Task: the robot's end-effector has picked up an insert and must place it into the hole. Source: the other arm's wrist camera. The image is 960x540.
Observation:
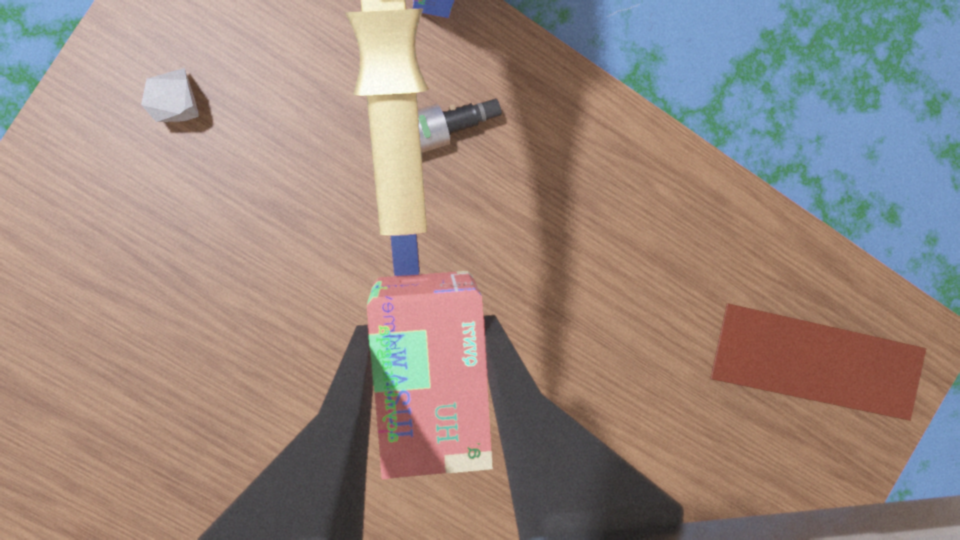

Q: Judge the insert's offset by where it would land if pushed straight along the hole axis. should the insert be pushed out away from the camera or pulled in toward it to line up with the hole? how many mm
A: pulled in toward the camera, 5.8 mm
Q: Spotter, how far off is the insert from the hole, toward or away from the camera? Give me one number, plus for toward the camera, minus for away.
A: -5.8 mm
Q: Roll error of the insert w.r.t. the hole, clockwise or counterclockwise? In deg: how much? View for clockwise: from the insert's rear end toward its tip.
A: 4 degrees clockwise
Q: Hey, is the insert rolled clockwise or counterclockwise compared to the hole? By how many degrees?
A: 4 degrees clockwise
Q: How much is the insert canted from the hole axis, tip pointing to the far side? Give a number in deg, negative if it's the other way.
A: 9
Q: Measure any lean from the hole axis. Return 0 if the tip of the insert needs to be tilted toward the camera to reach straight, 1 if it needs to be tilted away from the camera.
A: 0
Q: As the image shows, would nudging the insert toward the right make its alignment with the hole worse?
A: No
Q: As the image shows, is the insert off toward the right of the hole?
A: No
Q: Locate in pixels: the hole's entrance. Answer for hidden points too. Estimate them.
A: [414, 280]
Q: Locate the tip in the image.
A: [407, 273]
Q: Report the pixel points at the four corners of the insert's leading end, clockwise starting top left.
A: [394, 272], [420, 271], [419, 274], [393, 276]
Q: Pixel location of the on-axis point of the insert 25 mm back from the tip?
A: [397, 165]
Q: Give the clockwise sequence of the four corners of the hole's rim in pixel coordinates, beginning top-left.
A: [399, 280], [428, 277], [428, 280], [399, 282]
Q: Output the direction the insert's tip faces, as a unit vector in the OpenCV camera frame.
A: [0.05, 0.95, 0.31]
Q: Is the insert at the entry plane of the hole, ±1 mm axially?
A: Yes
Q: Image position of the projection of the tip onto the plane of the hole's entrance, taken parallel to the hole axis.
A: [407, 276]
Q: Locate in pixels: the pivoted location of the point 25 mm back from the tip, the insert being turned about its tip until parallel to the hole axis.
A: [398, 163]
